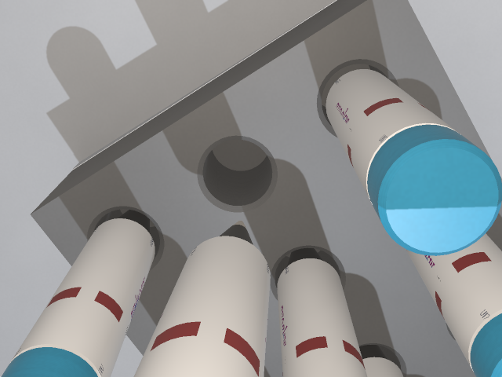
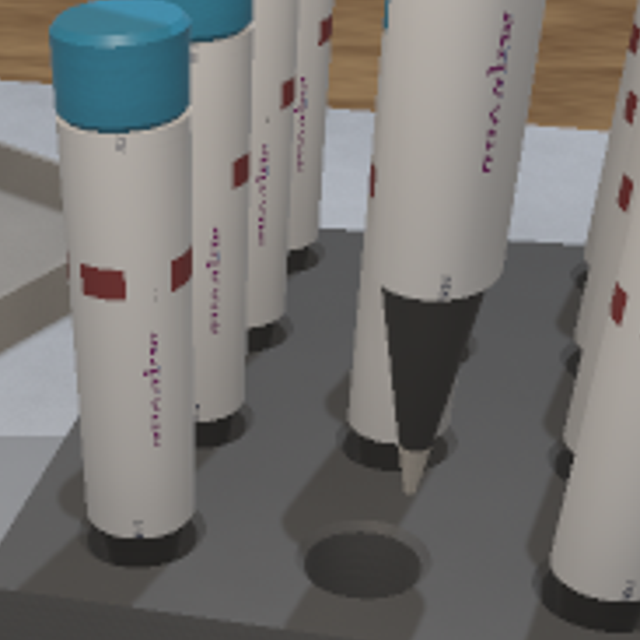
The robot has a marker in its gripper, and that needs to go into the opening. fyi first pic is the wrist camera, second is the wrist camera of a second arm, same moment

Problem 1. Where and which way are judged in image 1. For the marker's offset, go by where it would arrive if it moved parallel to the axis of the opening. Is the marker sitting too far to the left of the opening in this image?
No
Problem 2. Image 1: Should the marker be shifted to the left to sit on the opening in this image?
Yes
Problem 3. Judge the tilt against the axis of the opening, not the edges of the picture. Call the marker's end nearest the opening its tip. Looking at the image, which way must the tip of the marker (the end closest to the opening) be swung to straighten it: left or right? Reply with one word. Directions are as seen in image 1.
left
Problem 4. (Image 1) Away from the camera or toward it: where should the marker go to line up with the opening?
Toward it
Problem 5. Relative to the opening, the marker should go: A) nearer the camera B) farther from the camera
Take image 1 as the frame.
A
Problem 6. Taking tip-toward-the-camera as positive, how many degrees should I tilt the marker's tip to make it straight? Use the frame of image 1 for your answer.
5.1 degrees
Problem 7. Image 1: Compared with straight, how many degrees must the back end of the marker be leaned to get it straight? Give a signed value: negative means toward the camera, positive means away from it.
+5.1°
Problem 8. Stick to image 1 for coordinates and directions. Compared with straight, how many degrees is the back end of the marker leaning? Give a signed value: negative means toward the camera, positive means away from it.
-5.1°
